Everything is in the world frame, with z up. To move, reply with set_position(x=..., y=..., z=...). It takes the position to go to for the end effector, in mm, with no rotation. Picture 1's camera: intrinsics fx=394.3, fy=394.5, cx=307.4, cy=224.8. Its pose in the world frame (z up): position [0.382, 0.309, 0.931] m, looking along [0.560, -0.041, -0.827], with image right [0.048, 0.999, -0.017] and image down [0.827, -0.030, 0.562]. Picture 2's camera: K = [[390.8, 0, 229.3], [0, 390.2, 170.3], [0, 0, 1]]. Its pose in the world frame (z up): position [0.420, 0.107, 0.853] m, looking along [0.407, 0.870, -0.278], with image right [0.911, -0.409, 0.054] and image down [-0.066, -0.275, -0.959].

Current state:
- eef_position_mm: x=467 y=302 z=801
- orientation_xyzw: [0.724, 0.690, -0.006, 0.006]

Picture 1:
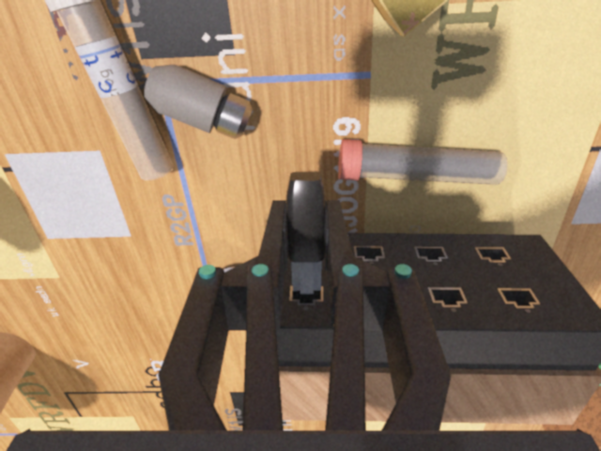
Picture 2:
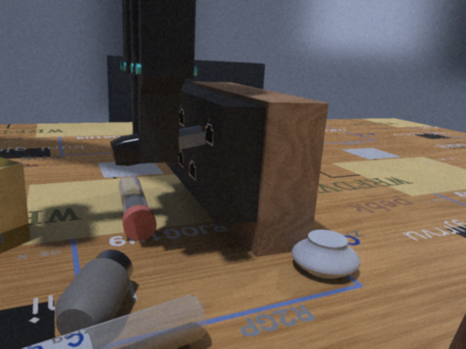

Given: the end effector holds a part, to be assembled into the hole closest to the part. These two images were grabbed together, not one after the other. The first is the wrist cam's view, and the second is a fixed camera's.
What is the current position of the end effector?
x=467 y=302 z=801

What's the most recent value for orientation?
[0.724, 0.690, -0.006, 0.006]
